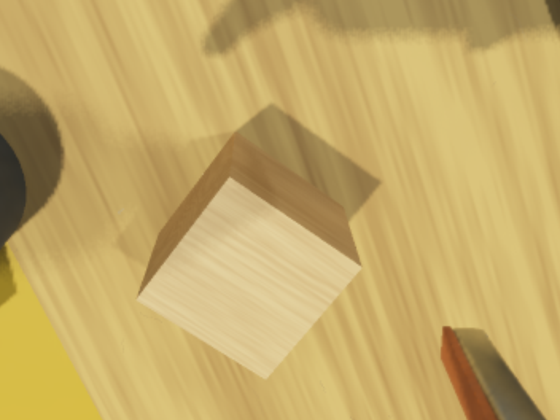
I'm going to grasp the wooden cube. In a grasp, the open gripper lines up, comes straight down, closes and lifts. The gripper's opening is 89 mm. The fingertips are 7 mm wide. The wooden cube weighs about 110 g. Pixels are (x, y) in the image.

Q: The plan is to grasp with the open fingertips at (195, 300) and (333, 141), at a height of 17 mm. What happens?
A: It's held firmly, and lifts cleanly.
